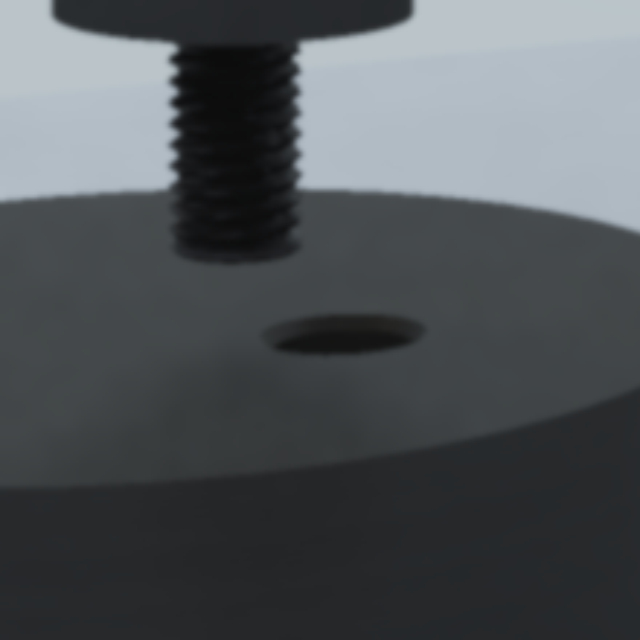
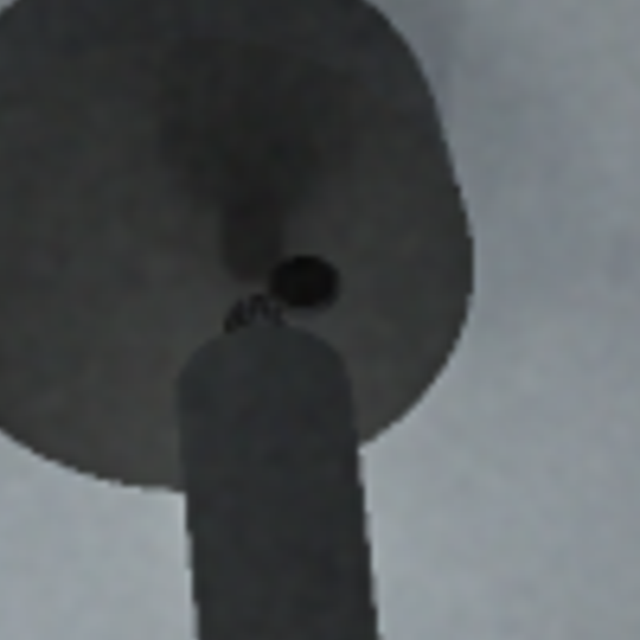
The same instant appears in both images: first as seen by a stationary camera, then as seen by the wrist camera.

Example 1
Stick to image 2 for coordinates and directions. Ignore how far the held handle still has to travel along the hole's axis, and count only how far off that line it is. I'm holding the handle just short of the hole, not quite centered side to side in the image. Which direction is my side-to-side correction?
Rightward.
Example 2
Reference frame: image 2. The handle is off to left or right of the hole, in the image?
Left
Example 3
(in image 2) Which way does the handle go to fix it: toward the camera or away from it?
Toward the camera, 1.1 mm.
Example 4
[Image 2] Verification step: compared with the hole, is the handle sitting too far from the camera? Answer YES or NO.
YES
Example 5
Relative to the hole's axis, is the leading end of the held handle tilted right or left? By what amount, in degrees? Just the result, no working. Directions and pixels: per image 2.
left, 1.8 deg
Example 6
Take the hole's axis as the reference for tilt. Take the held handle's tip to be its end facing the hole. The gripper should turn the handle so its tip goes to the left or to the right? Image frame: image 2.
So the tip goes to the right.
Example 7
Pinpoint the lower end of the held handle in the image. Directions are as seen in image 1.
x=236, y=249
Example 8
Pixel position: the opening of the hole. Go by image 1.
x=343, y=334
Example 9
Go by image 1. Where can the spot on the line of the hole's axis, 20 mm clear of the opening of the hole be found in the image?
x=335, y=69
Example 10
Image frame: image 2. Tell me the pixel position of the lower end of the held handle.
x=255, y=319
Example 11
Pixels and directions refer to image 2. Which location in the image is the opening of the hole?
x=304, y=286
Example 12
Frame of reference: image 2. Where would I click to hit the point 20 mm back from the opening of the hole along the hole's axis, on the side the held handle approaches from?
x=312, y=366
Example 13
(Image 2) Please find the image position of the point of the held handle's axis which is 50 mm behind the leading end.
x=279, y=552
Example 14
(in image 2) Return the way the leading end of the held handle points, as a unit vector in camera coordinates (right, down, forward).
[0.01, -0.73, 0.68]
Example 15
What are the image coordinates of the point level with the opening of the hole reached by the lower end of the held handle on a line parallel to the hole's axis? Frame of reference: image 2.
x=253, y=295
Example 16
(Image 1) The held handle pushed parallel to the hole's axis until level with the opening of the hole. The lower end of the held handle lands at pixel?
x=239, y=328
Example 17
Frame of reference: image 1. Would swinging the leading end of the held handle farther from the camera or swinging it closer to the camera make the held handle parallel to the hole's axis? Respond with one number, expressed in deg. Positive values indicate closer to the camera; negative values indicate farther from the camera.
1.0
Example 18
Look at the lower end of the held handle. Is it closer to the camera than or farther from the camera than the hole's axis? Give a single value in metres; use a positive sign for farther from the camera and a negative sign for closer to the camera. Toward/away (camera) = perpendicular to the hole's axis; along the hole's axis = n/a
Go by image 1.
0.0030
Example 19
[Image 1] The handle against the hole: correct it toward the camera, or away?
toward the camera
